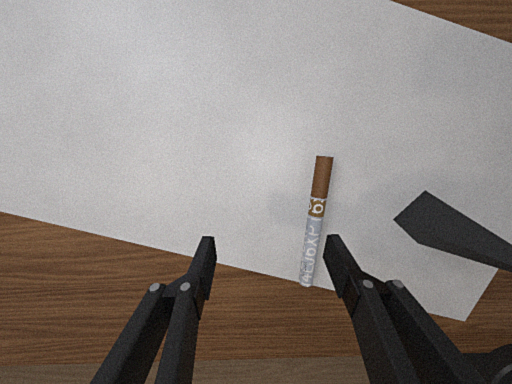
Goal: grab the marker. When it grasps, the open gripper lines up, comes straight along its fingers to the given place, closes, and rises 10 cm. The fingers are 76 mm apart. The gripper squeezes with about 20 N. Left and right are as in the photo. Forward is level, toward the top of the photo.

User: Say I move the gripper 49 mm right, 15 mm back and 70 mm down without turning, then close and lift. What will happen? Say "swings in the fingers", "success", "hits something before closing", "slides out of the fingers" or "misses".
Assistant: success
